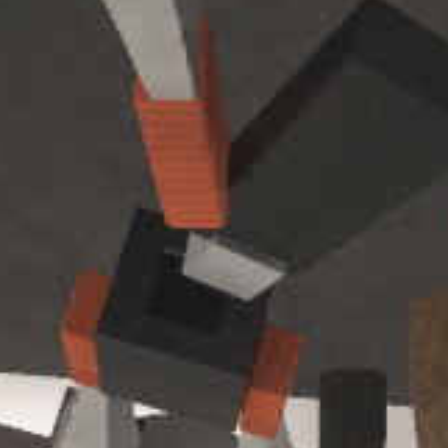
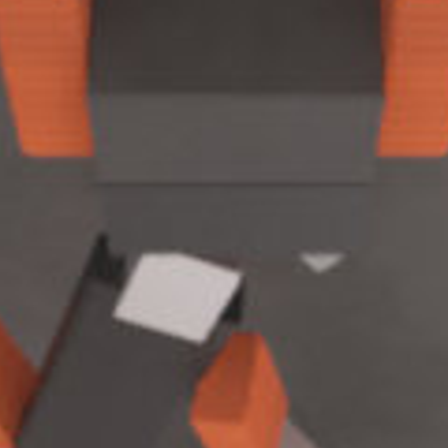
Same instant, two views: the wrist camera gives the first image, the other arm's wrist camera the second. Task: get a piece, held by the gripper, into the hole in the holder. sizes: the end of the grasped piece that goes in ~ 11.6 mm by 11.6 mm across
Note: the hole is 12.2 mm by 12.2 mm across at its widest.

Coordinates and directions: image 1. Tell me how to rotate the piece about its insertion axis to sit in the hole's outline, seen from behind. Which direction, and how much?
Clockwise, 5.5 degrees

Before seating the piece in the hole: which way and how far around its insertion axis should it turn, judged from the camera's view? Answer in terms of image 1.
clockwise 5.5°

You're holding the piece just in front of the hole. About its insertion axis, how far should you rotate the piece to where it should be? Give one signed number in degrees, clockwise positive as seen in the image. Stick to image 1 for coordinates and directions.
+5.5°

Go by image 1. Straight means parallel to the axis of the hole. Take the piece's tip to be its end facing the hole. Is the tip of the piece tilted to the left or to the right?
The tip is tilted to the left.

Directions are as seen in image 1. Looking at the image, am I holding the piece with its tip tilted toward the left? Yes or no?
Yes

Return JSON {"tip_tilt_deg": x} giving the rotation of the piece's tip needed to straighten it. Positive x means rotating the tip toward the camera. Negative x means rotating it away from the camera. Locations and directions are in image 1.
{"tip_tilt_deg": 8.3}

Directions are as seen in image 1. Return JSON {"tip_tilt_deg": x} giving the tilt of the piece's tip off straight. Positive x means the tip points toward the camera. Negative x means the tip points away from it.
{"tip_tilt_deg": -8.3}

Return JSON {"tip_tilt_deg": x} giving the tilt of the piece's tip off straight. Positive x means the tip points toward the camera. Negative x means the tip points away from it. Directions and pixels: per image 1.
{"tip_tilt_deg": -8.3}

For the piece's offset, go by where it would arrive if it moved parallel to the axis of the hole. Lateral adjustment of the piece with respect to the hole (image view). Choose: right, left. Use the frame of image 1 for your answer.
Left

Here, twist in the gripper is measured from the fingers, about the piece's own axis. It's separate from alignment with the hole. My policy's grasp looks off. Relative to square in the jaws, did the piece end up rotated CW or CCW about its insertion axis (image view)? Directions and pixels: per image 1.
CW

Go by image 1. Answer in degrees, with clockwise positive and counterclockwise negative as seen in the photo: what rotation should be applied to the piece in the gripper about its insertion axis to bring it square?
-10.6°
